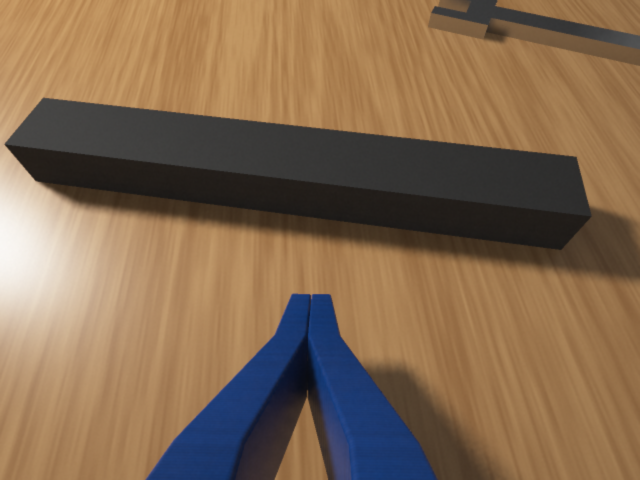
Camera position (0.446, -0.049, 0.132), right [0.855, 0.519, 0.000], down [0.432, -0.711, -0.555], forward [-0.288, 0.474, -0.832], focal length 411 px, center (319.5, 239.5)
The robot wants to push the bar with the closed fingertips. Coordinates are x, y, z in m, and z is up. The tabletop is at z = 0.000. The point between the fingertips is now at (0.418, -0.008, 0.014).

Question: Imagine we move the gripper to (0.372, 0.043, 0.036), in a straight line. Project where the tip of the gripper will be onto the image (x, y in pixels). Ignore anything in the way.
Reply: (276, 116)

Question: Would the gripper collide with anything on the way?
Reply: No

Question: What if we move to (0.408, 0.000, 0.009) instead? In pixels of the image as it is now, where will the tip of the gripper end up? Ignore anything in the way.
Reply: (298, 294)
